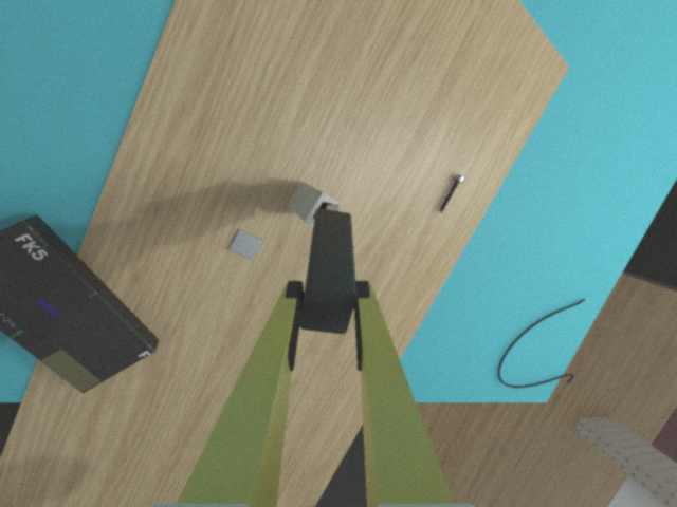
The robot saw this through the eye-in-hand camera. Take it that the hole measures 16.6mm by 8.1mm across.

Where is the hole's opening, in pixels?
(322,212)
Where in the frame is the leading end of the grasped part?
(331,214)
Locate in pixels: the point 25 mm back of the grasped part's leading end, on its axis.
(330,237)
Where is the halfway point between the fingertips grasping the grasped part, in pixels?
(328,288)
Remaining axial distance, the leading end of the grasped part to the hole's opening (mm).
14 mm
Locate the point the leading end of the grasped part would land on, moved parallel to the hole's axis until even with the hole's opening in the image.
(324,209)
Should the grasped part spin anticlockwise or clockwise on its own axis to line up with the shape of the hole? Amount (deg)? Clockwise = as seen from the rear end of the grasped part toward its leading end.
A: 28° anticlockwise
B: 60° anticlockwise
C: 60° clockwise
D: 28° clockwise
D
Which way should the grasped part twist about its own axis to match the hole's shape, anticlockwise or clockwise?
Clockwise
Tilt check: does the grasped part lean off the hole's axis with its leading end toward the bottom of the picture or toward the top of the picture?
Up
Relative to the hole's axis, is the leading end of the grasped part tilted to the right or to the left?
Right
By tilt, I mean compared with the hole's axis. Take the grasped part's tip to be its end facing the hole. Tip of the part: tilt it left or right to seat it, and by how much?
Left by 20°
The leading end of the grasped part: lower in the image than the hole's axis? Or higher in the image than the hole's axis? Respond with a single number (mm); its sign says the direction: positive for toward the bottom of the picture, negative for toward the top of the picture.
-2
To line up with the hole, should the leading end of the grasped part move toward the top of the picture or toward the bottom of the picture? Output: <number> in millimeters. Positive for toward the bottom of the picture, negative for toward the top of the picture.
2
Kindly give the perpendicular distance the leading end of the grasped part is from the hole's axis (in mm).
2 mm
